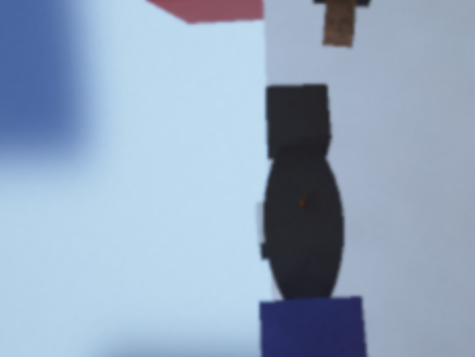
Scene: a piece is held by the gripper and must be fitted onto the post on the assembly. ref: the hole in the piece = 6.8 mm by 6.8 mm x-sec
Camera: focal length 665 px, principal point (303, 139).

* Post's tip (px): (338, 39)
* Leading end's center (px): (295, 97)
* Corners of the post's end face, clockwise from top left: (323, 30), (354, 33), (352, 47), (322, 45)
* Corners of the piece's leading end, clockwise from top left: (264, 84), (328, 82), (323, 108), (265, 110)
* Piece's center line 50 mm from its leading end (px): (310, 352)
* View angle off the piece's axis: 65°
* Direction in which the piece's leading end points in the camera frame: [-0.06, -0.93, 0.36]
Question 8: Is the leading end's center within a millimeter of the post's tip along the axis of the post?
No
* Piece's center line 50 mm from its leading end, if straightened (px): (271, 352)
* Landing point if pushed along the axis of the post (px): (299, 48)
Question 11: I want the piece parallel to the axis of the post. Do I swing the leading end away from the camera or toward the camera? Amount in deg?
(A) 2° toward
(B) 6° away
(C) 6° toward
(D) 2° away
A
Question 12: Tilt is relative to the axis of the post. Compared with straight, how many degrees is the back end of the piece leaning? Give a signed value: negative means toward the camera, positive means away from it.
-2°
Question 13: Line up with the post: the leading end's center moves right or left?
Right
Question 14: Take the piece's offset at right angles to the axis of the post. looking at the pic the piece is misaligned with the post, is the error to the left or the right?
to the left
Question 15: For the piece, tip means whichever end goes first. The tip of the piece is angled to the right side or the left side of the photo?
It is angled to the left side.
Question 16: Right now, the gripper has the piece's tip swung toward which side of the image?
Left
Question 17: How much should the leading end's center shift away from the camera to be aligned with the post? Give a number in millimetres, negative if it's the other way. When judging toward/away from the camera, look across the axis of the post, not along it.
-5.2
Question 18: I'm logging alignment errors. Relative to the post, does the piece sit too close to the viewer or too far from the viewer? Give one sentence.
It sits too far from the viewer.
